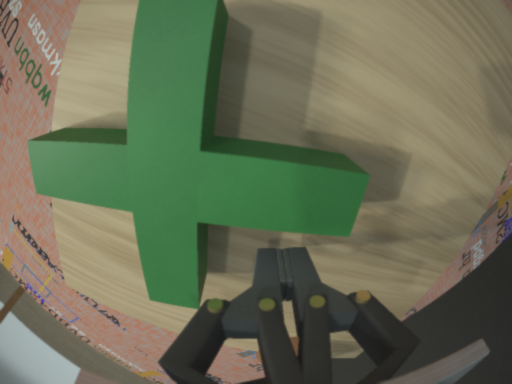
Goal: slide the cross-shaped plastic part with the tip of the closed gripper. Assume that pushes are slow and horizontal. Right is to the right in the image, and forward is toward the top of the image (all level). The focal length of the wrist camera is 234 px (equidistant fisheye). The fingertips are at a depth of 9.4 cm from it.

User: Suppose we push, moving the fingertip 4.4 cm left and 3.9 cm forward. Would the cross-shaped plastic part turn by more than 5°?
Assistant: No.

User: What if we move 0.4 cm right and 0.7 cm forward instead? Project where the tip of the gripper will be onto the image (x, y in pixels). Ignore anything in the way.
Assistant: (292, 245)

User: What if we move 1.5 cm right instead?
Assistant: (315, 257)

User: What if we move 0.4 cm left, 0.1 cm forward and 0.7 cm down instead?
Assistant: (270, 247)

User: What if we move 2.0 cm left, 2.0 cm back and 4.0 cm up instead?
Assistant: (228, 370)
